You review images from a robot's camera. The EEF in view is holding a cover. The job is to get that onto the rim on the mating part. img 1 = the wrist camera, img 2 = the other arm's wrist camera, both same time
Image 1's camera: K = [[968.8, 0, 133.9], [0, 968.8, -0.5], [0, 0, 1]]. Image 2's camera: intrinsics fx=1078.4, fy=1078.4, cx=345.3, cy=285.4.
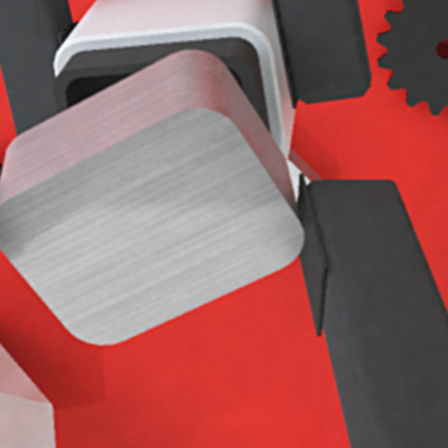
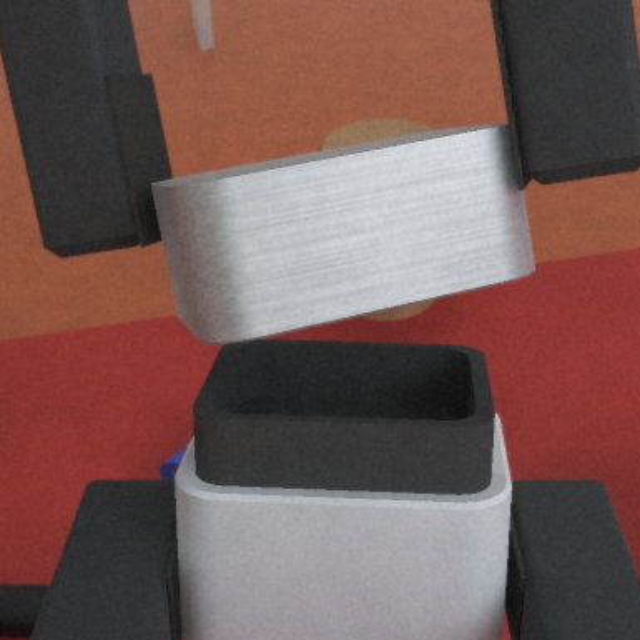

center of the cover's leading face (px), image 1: [146, 165]
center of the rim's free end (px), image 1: [160, 133]
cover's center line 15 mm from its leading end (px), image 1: [147, 225]
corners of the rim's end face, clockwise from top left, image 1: [47, 71], [250, 53], [273, 197], [78, 206]
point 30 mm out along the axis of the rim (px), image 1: [119, 231]
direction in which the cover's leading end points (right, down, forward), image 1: [0.01, -0.43, 0.90]
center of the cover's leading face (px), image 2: [348, 294]
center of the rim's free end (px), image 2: [347, 378]
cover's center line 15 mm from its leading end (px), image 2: [326, 171]
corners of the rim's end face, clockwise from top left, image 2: [226, 337], [483, 345], [497, 428], [186, 417]
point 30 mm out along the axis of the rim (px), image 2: [350, 136]
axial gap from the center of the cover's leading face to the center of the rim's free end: 1.09 cm
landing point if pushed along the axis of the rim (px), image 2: [347, 378]
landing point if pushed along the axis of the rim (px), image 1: [160, 134]

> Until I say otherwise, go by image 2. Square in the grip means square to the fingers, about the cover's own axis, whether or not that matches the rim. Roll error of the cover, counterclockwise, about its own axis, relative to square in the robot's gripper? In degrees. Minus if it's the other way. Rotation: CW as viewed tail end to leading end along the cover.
+31

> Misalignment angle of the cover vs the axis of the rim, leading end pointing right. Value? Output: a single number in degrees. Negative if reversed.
+11

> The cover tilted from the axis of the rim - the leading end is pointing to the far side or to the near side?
near side

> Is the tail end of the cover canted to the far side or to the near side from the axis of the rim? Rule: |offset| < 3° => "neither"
far side

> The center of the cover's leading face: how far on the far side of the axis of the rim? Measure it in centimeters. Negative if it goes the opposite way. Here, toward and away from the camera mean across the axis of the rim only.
0.00

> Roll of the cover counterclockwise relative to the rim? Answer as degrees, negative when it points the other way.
+20
